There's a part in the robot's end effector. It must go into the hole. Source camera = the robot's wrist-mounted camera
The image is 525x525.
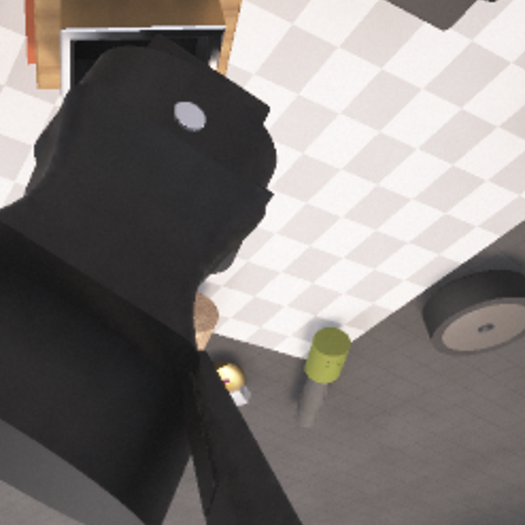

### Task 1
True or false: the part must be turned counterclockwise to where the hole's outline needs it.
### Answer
True

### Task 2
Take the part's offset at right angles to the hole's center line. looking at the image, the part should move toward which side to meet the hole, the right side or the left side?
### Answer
the left side

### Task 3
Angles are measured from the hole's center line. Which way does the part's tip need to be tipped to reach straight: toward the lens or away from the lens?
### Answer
Toward the lens, by 9°.

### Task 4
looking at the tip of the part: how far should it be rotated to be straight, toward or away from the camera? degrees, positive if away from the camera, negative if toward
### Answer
-9°

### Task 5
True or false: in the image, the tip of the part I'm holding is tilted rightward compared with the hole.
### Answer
True

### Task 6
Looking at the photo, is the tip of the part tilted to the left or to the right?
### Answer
To the right.

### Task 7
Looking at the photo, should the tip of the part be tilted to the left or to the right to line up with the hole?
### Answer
To the left.

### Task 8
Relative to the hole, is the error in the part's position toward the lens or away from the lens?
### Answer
Away from the lens

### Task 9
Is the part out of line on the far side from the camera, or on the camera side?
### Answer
On the far side from the camera, 4 mm.

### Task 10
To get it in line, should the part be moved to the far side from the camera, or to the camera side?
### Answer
To the camera side, 4 mm.

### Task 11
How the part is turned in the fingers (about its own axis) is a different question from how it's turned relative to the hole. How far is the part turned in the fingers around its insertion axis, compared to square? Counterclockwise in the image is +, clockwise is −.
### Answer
-19°

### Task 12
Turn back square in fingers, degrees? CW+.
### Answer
-19°
